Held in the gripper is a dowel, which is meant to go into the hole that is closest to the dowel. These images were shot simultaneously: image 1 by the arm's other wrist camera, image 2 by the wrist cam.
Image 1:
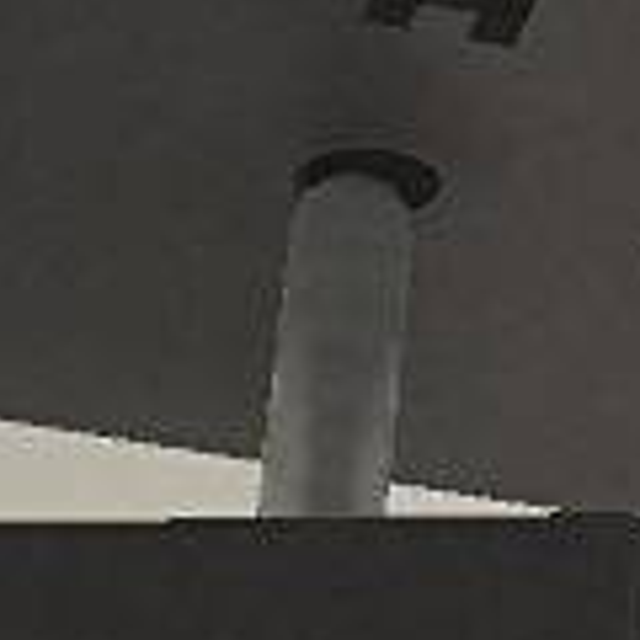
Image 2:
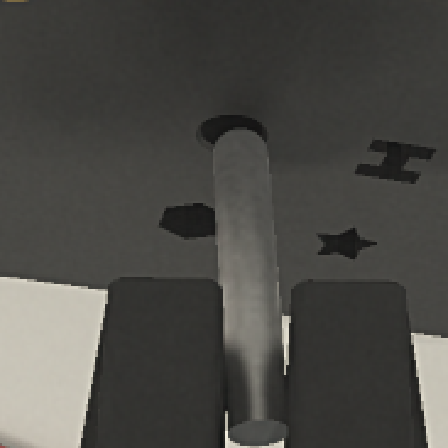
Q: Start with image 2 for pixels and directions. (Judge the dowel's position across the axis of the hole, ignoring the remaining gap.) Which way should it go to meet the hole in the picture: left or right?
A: Left

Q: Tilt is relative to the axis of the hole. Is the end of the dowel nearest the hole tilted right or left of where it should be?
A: left

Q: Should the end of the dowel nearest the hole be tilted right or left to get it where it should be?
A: right
